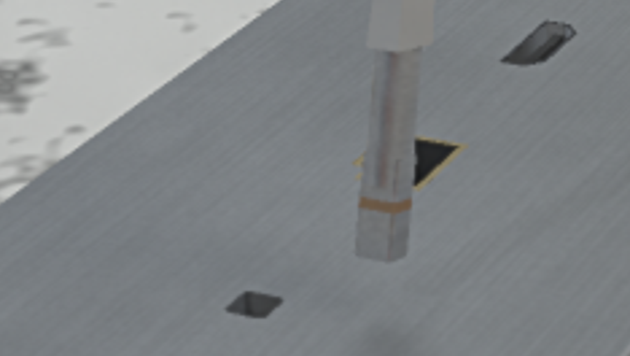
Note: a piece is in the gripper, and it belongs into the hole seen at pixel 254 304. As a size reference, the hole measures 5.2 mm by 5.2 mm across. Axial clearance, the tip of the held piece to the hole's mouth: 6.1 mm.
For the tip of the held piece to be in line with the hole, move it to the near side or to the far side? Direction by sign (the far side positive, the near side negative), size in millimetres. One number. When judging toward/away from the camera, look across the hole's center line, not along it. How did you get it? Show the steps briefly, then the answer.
Leading end at (380, 256), hole at (254, 304)
Gap along the axis ≈ 6.1 mm
Pushed straight in, it lands at (382, 305)
Its miss has a component of 8.0 px to the near side
Scale that way ≈ 4.4 px/mm
Offset = 8.0 / 4.4 = 1.8 mm
Final answer: 1.8
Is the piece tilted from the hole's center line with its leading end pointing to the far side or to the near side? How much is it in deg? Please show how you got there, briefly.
If it were straight, the piece would be seen about 62° from end-on
It's seen about 77° from end-on
Its tail end leans 77 - 62 = 15° to the far side, so its leading end points to the near side
Final answer: 15 deg to the near side
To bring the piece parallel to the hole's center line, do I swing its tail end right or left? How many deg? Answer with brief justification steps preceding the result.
Leading end at (380, 256)
20 mm back along its center line: (397, 75)
If it were straight, that would be at (373, 88)
The difference has a component of 25.1 px right
At about 9.35 px/mm, that's 25.1 / 9.35 = 2.7 mm
Its tail end leans asin(2.7 / 20) = 8° that way, so its leading end points left
Final answer: 8 deg left
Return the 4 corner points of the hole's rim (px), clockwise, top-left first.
(221, 311), (245, 289), (286, 298), (263, 320)
